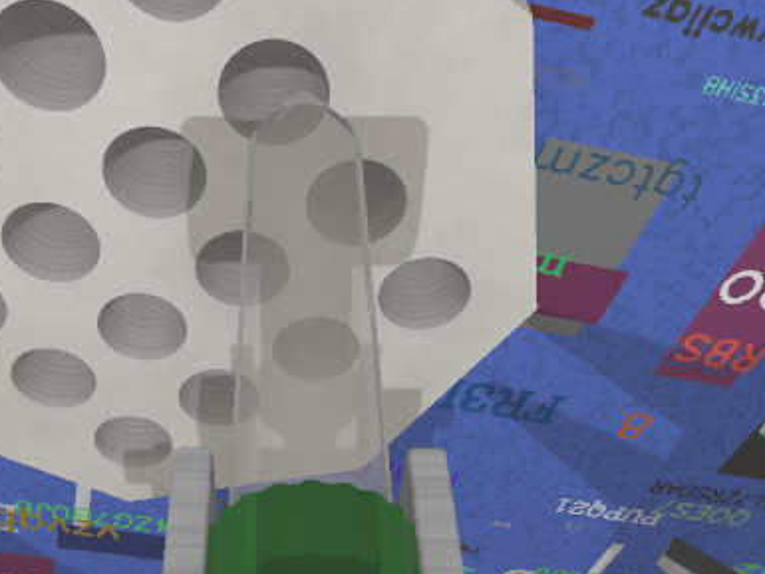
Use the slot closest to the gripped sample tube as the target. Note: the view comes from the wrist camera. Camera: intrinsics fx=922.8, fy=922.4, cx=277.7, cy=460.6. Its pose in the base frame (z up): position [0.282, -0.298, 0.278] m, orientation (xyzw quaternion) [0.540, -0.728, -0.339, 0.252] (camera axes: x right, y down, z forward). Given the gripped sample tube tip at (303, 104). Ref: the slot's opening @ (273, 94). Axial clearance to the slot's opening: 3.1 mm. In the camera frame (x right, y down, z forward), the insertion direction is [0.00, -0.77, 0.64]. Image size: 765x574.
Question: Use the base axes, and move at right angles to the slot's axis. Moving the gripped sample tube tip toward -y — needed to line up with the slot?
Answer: No
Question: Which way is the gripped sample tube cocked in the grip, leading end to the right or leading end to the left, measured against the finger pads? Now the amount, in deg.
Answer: 0 degrees
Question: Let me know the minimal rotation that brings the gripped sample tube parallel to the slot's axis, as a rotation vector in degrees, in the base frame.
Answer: [0, 0, 0]
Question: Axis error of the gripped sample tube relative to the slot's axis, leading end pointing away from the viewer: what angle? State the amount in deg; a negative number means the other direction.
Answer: 0
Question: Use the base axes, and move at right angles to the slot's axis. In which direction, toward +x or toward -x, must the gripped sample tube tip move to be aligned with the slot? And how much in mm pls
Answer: +x, 2.3 mm
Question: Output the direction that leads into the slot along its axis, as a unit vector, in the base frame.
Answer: [0.00, 0.00, -1.00]
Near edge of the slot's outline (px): (272, 38)
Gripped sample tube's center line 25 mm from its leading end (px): (304, 168)
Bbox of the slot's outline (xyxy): [217, 39, 329, 145]
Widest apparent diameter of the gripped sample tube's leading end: 27 px
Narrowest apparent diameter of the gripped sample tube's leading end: 25 px
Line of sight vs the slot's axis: 28 degrees
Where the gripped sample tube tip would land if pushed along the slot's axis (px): (302, 96)
